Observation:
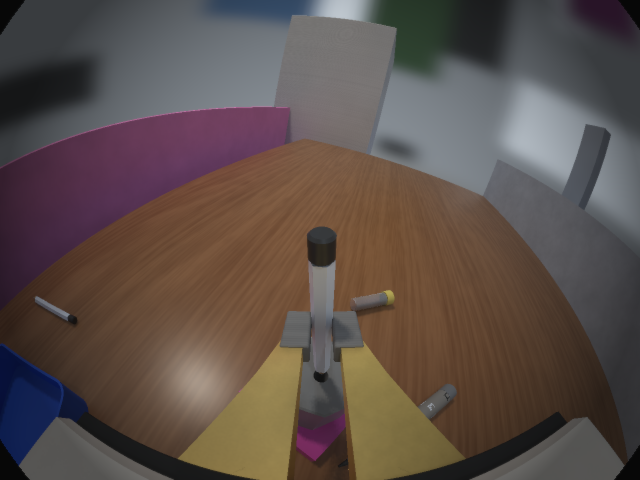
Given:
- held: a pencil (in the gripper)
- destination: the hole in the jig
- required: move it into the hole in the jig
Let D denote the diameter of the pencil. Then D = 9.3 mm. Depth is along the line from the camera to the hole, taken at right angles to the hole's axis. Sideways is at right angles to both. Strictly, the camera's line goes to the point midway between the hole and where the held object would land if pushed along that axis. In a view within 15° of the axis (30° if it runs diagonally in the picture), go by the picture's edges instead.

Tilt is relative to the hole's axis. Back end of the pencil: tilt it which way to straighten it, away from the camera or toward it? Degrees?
Away from the camera, 5°
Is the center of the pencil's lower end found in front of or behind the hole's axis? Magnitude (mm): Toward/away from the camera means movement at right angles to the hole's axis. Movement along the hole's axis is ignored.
0 mm
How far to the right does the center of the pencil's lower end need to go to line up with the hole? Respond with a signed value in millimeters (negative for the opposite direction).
0
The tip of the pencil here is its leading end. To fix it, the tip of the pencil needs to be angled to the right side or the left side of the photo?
It needs to be angled to the left side.
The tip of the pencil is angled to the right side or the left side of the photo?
It is angled to the right side.
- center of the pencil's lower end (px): (321, 374)
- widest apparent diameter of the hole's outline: 15 px
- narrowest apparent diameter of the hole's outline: 13 px
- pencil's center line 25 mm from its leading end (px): (321, 356)
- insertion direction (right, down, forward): [-0.19, 0.83, 0.53]
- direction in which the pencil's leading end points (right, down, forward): [0.00, 0.83, 0.56]
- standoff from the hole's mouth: 3 mm
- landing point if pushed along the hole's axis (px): (320, 375)
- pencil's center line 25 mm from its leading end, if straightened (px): (330, 356)
